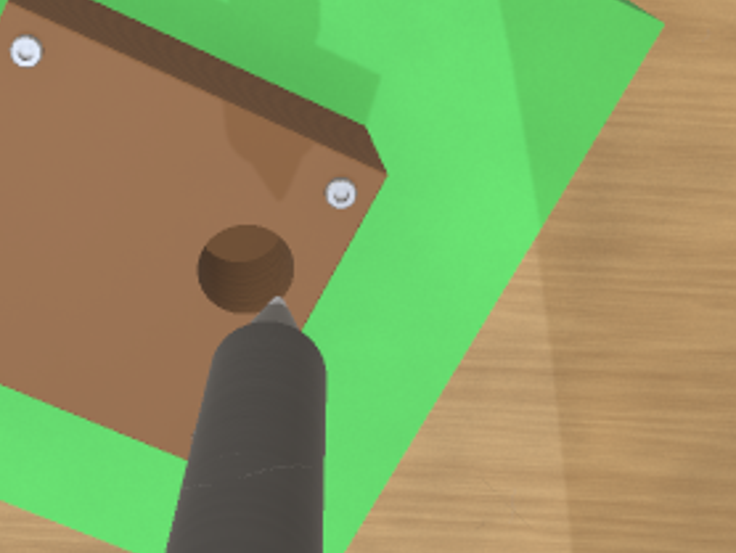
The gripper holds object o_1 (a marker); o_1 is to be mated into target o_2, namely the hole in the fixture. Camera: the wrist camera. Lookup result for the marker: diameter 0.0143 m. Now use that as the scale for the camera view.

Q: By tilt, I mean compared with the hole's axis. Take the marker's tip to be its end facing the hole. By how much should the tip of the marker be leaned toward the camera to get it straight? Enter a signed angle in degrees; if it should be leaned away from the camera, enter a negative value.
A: 5.7°

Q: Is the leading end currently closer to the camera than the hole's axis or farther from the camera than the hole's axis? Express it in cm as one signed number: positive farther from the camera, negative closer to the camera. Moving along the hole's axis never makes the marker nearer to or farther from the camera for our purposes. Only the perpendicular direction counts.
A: -0.41

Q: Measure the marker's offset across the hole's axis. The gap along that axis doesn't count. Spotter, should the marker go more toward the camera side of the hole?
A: No

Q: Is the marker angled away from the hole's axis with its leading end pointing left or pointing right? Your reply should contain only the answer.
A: right

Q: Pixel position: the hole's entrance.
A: (245, 269)

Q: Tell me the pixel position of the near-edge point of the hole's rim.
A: (238, 225)

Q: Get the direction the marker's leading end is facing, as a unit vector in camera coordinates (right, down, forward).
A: [0.11, -0.28, 0.95]

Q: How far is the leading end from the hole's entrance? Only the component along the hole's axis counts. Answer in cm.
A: 2.26 cm

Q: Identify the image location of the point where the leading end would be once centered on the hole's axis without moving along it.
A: (253, 330)

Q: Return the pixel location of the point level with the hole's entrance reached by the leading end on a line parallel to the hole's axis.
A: (268, 242)
